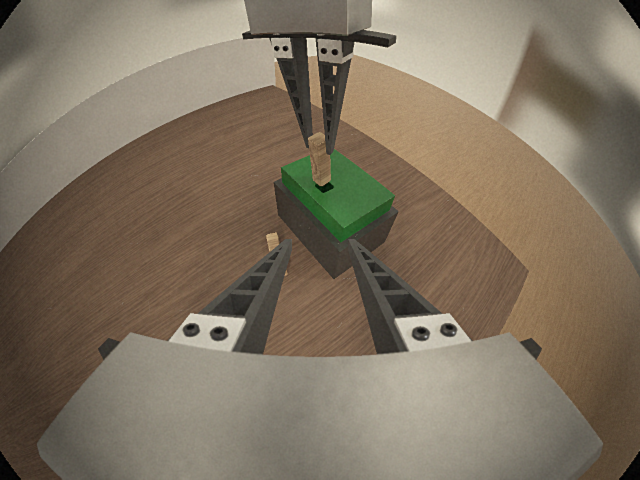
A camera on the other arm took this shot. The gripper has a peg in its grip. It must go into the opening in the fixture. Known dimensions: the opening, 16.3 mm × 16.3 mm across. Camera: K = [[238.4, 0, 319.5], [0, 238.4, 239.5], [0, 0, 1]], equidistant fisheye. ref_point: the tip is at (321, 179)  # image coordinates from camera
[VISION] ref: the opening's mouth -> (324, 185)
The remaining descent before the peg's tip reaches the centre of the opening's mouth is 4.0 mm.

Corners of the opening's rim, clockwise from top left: (313, 184), (325, 179), (334, 187), (323, 193)
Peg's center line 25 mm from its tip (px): (320, 163)
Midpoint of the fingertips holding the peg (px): (319, 149)
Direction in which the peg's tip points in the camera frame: [0.06, 0.48, 0.88]
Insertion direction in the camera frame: [-0.04, 0.56, 0.83]
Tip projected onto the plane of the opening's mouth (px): (321, 182)
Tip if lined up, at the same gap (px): (324, 183)
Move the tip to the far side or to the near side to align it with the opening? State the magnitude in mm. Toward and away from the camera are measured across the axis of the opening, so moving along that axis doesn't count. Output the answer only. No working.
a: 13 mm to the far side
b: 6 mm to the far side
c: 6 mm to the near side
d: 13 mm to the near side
c
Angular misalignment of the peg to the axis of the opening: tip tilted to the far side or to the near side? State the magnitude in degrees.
Far side, 6°
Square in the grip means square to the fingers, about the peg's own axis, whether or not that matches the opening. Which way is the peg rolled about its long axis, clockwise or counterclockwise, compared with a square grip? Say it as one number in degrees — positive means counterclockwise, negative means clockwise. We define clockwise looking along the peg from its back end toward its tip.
-19
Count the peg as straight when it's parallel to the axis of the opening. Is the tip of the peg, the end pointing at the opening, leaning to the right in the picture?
Yes
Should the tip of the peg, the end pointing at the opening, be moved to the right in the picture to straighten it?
No
